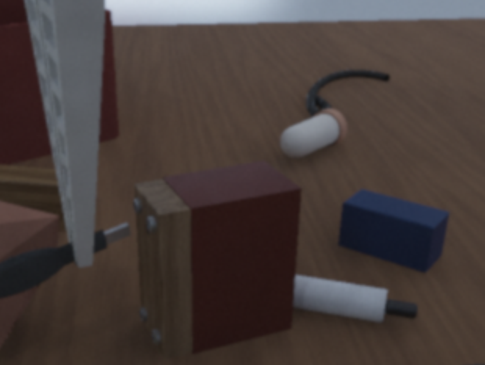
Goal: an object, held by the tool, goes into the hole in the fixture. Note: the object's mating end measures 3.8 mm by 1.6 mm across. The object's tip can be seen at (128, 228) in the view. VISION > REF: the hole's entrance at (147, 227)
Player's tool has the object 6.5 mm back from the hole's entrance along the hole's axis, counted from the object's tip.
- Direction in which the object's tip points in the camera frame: [0.83, -0.36, 0.42]
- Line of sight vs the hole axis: 74.8 degrees
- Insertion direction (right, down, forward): [0.93, -0.18, 0.32]
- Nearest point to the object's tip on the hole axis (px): (127, 231)
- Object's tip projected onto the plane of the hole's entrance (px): (148, 225)
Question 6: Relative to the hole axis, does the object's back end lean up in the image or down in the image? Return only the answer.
Down
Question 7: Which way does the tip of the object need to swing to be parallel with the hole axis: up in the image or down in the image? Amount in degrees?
Down, 11.1 degrees
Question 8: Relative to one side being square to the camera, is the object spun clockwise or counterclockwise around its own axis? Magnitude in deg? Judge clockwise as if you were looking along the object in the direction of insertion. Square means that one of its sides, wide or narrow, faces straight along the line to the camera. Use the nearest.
Hard to tell from this view: somewhere between 63.0 degrees clockwise and 4.0 degrees clockwise. A closer look or another angle would help.
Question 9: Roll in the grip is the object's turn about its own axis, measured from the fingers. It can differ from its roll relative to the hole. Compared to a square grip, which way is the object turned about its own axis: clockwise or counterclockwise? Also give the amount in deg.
Can't tell exactly from this view: probably between 45.0 degrees clockwise and 15.0 degrees counterclockwise. A closer look or another angle would help.
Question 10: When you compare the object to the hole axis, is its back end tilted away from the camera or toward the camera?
Toward
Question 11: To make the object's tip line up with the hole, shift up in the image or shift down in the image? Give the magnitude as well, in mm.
Down, 1 mm
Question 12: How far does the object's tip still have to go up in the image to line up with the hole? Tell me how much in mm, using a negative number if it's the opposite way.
-1
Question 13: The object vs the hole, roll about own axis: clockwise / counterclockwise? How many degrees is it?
Can't tell exactly from this view: probably between 33.0 degrees clockwise and 27.0 degrees counterclockwise. A closer look or another angle would help.
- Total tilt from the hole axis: 13.1 degrees
